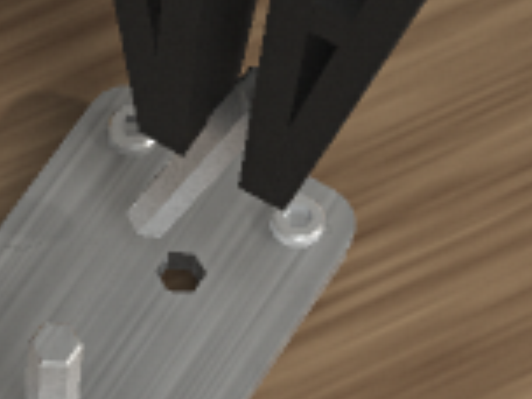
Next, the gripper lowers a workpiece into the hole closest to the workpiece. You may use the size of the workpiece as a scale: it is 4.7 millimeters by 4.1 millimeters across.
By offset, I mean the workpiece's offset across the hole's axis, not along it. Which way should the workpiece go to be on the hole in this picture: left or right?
right
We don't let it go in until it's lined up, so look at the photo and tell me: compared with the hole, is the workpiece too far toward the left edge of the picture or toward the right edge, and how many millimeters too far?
Toward the left edge, 3.9 mm
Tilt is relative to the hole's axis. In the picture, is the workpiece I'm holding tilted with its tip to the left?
Yes
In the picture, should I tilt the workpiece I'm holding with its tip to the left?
No
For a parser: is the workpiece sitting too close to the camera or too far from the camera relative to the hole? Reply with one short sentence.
It is too far from the camera.
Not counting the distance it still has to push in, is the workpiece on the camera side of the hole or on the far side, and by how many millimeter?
On the far side, 2.0 mm.
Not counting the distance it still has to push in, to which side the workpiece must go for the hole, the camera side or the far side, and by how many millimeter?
To the camera side, 2.0 mm.
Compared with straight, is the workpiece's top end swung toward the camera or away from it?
The top end is swung toward the camera.
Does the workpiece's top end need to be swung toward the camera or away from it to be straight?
The top end needs to be swung away from the camera.
